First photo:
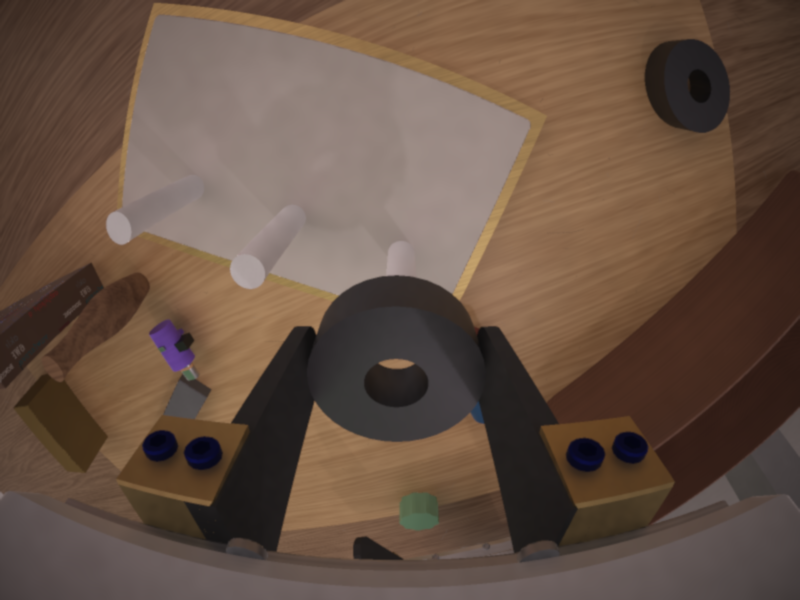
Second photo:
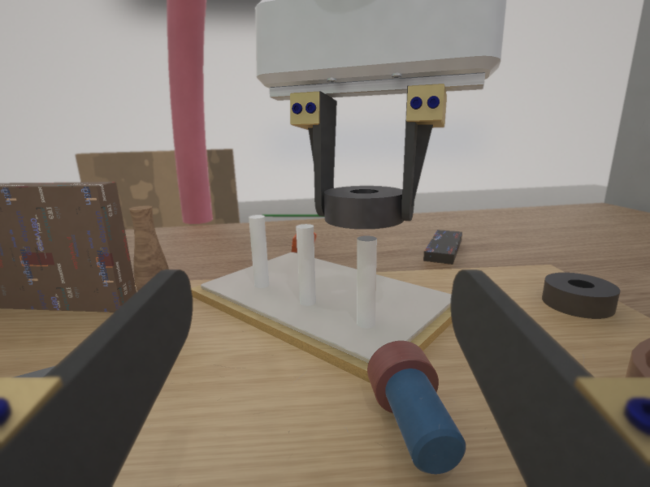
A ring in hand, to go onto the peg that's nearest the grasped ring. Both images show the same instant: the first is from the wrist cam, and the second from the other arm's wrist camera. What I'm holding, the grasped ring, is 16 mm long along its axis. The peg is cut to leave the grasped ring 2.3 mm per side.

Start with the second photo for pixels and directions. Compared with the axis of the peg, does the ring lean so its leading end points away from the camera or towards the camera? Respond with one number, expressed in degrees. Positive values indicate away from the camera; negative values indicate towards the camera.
0
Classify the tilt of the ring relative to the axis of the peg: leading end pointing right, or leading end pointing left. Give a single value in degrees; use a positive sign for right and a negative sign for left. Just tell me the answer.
0
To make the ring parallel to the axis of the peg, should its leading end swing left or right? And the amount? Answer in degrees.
0°
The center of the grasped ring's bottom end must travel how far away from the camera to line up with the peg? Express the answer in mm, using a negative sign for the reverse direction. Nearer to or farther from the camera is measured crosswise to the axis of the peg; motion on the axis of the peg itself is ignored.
0.8
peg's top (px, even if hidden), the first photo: (401, 321)
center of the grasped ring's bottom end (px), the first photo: (396, 346)
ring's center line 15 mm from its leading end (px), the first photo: (396, 381)
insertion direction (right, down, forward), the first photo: [0.00, -0.49, 0.87]
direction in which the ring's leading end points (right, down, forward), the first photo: [0.00, -0.48, 0.87]
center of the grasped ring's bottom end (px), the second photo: (364, 219)
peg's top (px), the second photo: (366, 238)
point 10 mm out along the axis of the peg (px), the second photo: (367, 221)
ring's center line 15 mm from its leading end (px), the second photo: (364, 193)
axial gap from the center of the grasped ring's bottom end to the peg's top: 11.6 mm
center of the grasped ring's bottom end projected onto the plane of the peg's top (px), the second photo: (363, 238)
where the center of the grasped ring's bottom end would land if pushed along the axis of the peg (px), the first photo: (396, 324)
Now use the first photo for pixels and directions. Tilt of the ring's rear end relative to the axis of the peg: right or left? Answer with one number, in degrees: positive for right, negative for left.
0
